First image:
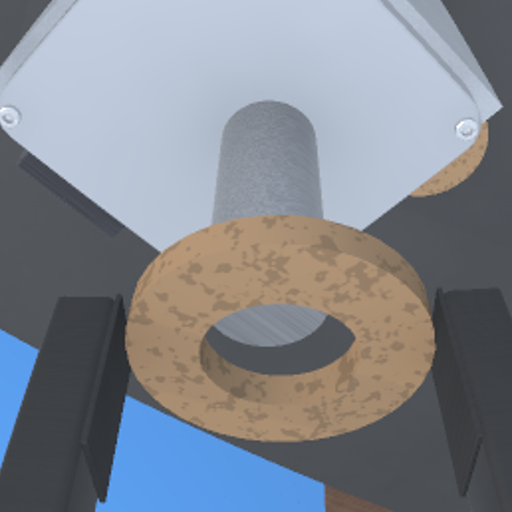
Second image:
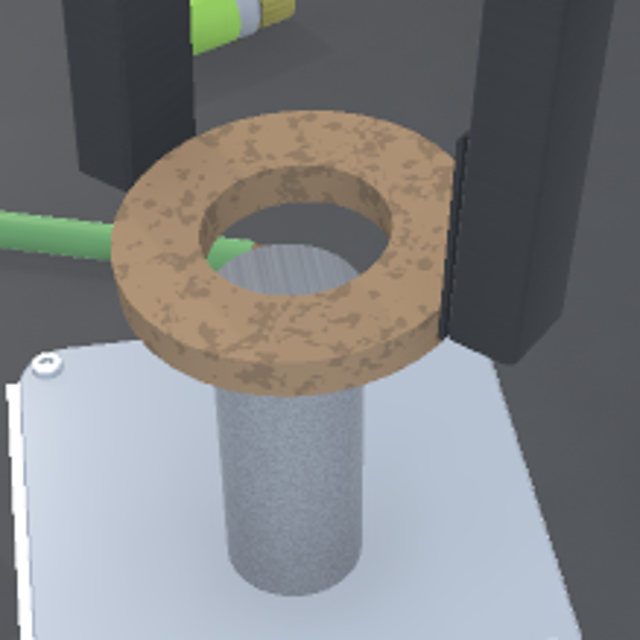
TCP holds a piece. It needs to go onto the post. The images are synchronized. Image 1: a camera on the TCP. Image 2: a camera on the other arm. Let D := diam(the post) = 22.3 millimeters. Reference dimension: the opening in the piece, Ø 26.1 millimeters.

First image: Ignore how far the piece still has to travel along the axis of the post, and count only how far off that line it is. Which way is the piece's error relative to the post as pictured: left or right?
Right
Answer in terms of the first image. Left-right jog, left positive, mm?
2 mm
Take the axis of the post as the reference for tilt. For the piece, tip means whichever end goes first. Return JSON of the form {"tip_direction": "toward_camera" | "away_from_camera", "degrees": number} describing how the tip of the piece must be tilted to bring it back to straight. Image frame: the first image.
{"tip_direction": "away_from_camera", "degrees": 3.9}
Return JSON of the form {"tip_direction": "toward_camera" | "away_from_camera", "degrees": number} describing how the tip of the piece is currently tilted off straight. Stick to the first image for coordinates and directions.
{"tip_direction": "toward_camera", "degrees": 3.9}
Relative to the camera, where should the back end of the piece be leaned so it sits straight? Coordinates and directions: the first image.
Toward the camera
